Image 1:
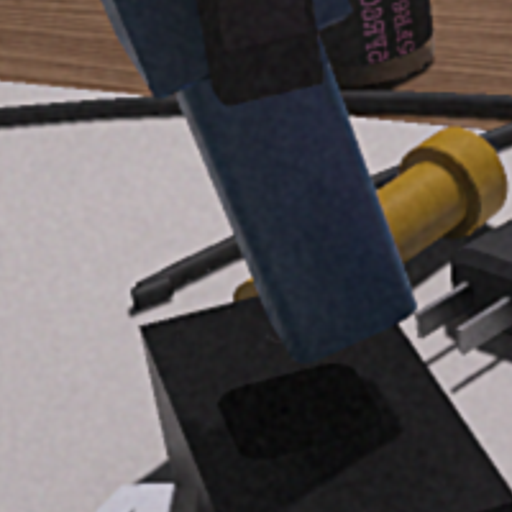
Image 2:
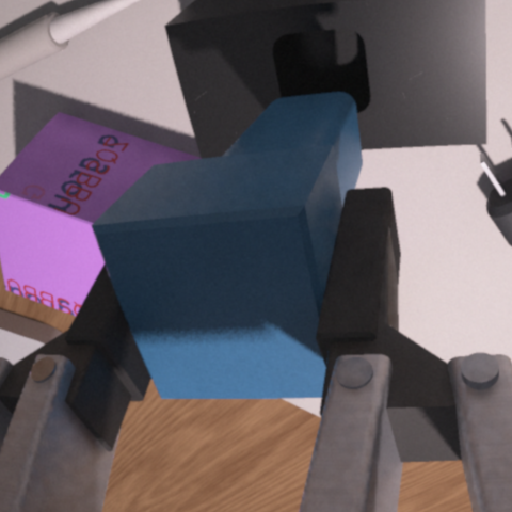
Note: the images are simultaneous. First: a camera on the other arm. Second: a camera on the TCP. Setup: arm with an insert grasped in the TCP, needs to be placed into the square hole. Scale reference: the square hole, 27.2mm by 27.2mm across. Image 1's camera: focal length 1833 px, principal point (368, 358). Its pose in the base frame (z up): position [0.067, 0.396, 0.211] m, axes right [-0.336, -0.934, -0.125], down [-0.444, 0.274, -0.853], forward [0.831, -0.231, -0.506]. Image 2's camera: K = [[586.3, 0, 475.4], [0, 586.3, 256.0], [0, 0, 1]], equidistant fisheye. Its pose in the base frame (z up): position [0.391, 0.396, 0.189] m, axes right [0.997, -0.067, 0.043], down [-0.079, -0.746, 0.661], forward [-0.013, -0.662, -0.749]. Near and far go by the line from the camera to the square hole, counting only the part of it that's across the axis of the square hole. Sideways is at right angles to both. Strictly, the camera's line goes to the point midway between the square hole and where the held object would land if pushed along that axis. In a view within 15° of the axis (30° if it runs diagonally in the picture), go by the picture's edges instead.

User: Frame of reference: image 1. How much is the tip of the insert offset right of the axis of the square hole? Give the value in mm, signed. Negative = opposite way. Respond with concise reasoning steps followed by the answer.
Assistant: Leading end at (342, 311), square hole at (298, 409)
Gap along the axis ≈ 18.0 mm
Pushed straight in, it lands at (354, 395)
Its miss has a component of 57.8 px right
Scale that way ≈ 5.39 px/mm
Offset = 57.8 / 5.39 = 10.7 mm
So: 10.7
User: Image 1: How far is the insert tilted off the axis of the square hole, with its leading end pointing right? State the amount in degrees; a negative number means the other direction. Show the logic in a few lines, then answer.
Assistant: Leading end at (342, 311)
30 mm back along its center line: (286, 170)
If it were straight, that would be at (319, 161)
The difference has a component of 33.3 px left
At about 5.78 px/mm, that's 33.3 / 5.78 = 5.8 mm
Its rear end leans asin(5.8 / 30) = 11° that way, so its leading end points right
So: 11
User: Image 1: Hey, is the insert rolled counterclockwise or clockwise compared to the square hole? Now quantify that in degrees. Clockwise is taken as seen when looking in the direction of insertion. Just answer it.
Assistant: Counterclockwise, 1 degree
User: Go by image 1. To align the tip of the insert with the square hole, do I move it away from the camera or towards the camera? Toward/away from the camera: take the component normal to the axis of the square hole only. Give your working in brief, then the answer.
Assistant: Image 1: leading end at (342, 311), square hole at (298, 409)
Image 2: leading end at (315, 137), square hole at (321, 74)
Let g be the gap along the axis, d the offset away from image 1's camera, and s the offset to the right in image 1
s ≈ 10.7 mm
In image 1 it looks 16.2 mm out along the axis: 0.85 g + 0.52 d - 0.01 s = 16.2
In image 2 it looks 5.4 mm across the axis (right is positive): 0.94 d + 0.34 s = 5.4
Solving: g = 18.0 mm, d = 1.9 mm
So: Towards
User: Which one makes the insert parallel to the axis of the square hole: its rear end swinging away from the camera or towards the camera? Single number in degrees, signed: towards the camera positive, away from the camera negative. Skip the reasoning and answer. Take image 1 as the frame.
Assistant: -1
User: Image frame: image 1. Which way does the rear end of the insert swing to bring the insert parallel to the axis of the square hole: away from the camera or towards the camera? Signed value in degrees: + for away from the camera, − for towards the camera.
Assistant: 1
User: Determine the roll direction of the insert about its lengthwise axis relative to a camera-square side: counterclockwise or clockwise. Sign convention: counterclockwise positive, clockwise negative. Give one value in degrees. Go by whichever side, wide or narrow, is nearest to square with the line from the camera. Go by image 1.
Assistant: 6
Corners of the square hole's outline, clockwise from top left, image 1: (211, 393), (348, 357), (389, 426), (244, 466)
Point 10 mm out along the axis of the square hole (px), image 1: (290, 363)
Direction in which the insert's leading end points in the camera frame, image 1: [0.31, 0.80, 0.52]
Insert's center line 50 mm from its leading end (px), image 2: (268, 220)
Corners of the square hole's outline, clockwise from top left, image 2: (269, 36), (363, 26), (372, 112), (285, 119)
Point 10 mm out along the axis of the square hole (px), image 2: (315, 89)
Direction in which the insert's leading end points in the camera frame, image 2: [-0.06, -0.50, 0.86]
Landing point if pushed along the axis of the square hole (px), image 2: (326, 107)
